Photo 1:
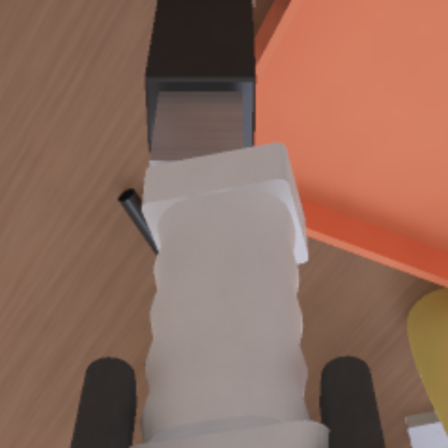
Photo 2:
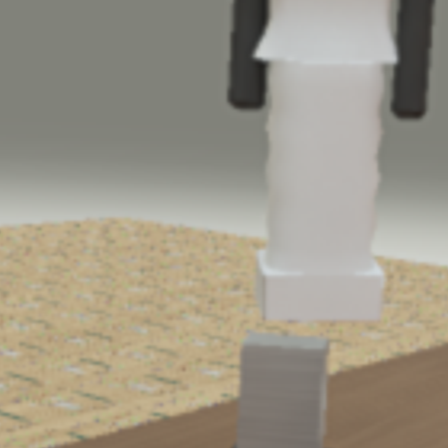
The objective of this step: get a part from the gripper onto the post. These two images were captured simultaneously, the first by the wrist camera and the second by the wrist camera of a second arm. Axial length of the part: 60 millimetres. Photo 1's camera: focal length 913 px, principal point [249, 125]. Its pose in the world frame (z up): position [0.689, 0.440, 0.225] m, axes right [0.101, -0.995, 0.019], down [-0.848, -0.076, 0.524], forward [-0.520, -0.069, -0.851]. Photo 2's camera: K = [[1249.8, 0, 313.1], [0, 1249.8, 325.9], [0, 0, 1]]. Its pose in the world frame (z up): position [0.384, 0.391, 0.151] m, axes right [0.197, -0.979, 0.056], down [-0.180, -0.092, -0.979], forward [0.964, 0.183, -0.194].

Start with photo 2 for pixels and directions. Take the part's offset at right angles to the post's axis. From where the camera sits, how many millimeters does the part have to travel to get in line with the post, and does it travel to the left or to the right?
5.2 mm, to the left
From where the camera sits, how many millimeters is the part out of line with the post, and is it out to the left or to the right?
5.2 mm, to the right
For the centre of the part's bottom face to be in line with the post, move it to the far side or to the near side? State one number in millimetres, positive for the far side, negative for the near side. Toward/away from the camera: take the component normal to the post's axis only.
-2.4
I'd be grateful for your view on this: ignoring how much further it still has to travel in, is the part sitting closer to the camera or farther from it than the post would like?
farther
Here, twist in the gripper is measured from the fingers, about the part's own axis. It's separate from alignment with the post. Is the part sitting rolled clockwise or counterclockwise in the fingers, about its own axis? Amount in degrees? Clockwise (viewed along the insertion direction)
counterclockwise, 14°
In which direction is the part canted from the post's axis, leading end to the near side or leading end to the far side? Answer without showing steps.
far side
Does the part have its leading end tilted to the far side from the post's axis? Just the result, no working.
yes
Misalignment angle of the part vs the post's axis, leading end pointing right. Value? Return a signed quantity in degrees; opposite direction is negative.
+1
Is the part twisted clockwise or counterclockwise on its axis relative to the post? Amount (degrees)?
counterclockwise, 14°
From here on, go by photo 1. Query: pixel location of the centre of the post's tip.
[197, 188]
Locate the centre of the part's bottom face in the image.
[227, 195]
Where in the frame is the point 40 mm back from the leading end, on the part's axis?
[226, 420]
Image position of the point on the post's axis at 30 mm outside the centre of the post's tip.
[190, 318]
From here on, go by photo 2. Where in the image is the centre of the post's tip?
[286, 340]
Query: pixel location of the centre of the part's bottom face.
[316, 307]
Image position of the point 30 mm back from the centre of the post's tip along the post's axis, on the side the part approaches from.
[294, 175]
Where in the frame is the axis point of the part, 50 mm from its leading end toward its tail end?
[328, 28]
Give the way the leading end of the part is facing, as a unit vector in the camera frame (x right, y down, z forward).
[-0.04, 0.95, 0.30]
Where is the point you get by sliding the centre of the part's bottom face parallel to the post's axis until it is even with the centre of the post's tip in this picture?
[314, 339]
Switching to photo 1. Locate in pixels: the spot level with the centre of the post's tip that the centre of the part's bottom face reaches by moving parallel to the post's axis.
[227, 173]
